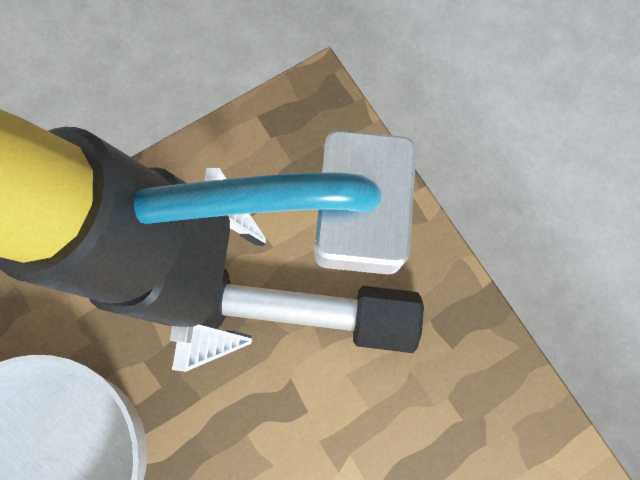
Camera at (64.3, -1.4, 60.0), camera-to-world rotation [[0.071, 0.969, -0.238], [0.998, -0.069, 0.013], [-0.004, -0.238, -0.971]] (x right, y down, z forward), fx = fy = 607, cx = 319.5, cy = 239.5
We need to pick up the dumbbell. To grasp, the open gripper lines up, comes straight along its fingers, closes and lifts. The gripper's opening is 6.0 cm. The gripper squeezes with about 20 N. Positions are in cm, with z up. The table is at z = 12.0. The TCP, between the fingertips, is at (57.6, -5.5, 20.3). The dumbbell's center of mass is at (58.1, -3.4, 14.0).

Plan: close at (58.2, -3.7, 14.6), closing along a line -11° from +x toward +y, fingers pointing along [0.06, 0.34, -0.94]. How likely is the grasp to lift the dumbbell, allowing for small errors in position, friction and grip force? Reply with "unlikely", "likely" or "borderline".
borderline
